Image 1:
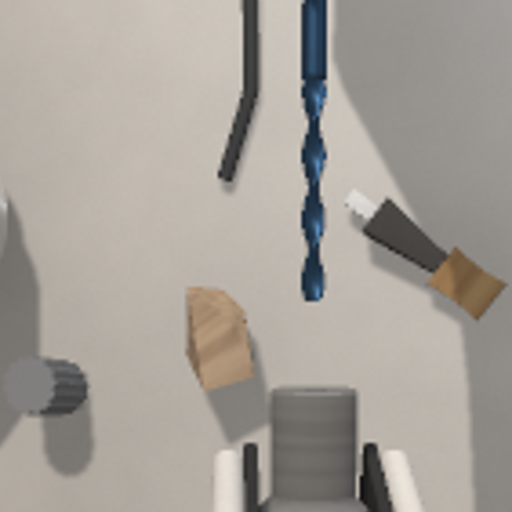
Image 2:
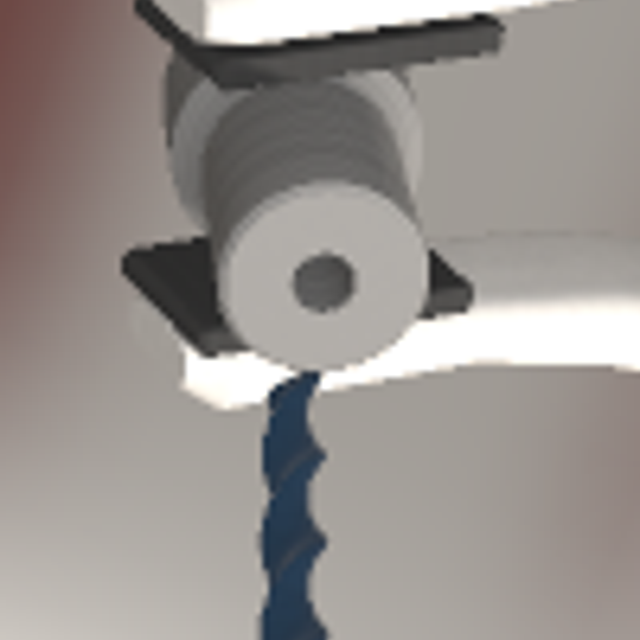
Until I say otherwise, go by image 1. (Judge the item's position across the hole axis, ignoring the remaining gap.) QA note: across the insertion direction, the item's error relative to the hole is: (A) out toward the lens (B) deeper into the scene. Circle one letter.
B
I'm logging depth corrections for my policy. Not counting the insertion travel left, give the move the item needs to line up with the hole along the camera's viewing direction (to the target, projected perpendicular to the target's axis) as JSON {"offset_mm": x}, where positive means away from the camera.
{"offset_mm": -2.5}
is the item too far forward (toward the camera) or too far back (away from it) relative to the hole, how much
too far back, 2.5 mm
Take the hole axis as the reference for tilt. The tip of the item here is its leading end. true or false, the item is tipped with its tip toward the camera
true
